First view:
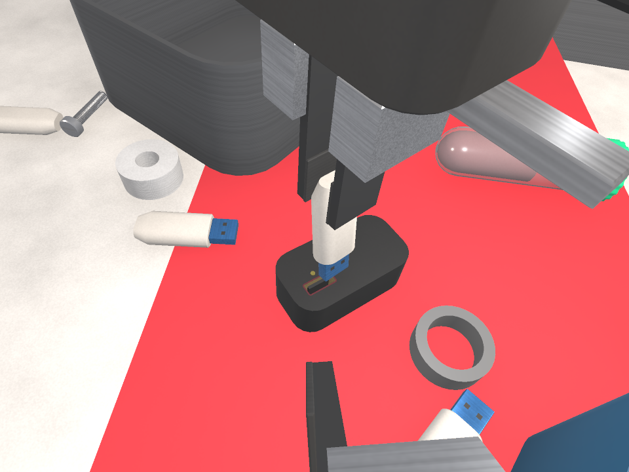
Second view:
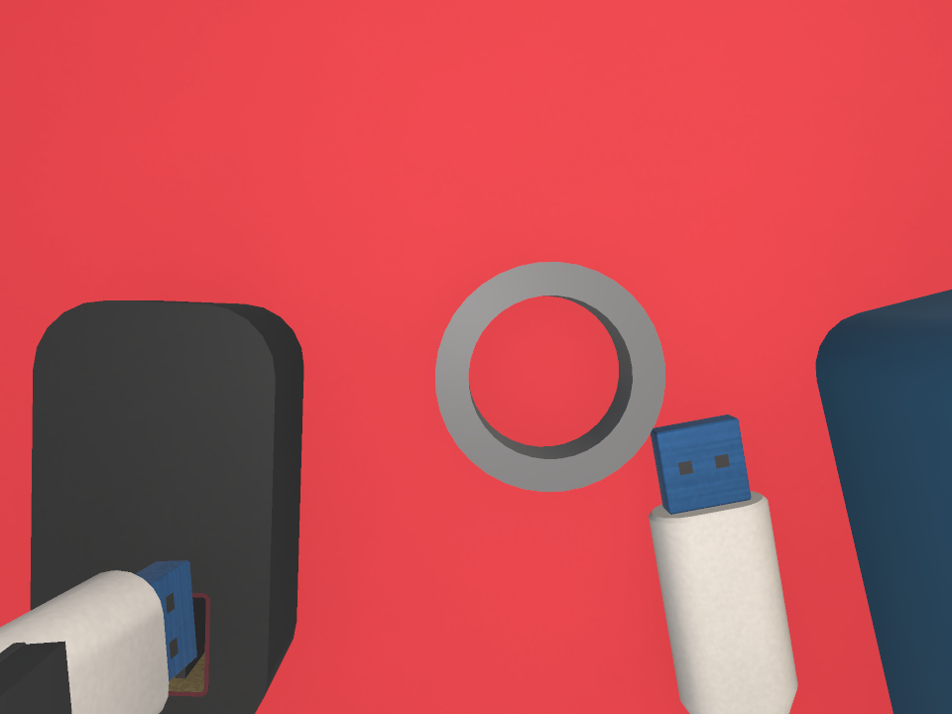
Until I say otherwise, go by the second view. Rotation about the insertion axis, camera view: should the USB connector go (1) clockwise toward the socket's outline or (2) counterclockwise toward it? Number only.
1
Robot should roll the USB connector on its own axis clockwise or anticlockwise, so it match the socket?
clockwise
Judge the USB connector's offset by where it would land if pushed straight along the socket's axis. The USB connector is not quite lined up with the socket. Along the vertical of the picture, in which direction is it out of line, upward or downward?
Upward
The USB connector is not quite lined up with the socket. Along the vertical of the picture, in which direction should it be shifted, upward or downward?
Downward
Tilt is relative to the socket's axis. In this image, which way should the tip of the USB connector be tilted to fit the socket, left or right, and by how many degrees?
Left, 8 degrees
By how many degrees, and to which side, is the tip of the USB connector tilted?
8° to the right
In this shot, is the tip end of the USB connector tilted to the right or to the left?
It's tilted to the right.
